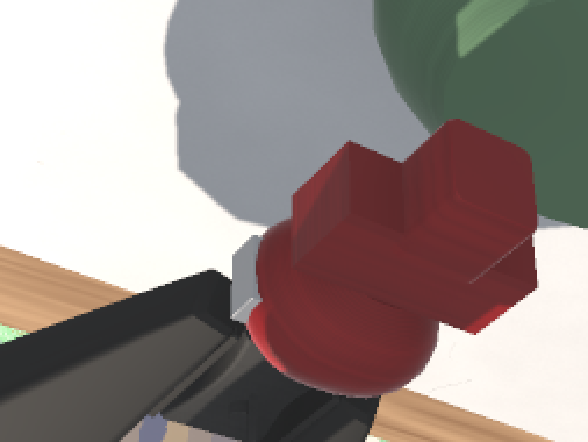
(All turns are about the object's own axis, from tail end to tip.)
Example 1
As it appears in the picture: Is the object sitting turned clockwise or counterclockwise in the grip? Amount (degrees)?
17 degrees counterclockwise

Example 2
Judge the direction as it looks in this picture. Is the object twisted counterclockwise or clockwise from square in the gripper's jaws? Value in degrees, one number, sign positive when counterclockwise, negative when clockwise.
+17

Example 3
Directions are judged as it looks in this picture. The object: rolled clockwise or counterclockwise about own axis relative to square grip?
counterclockwise
